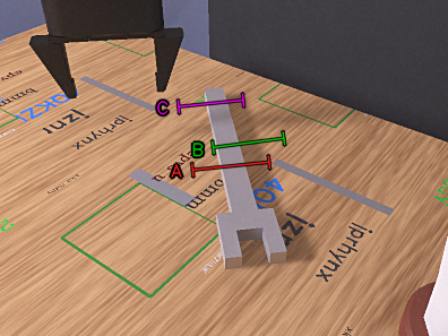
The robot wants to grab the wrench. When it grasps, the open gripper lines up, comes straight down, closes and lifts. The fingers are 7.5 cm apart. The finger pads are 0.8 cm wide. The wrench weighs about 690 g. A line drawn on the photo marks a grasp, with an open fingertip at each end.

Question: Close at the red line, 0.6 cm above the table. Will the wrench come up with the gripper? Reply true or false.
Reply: true
